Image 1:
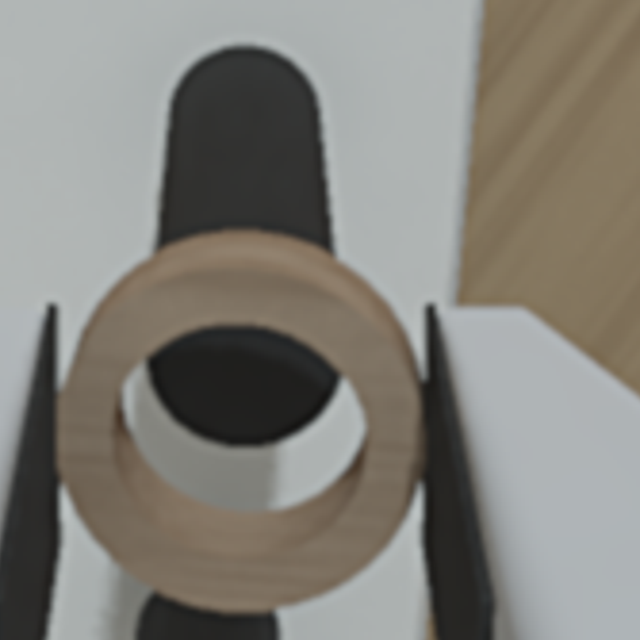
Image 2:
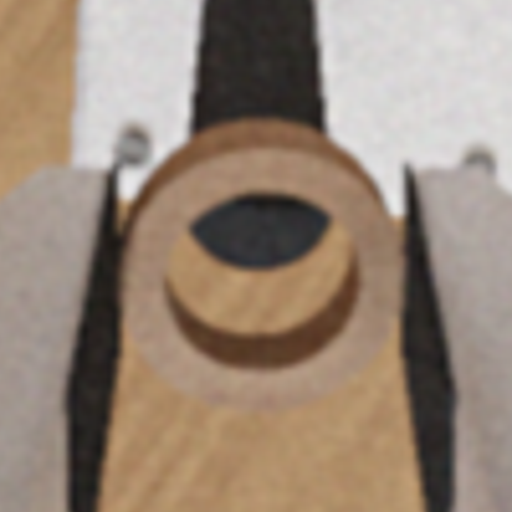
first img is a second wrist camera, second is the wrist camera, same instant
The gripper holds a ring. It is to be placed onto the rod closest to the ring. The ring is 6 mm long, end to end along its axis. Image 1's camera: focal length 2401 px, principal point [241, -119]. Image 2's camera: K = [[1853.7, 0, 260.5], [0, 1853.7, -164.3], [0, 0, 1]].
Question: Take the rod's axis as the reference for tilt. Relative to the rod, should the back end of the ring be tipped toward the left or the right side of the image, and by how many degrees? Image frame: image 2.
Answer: Toward the left side, 4.1 degrees
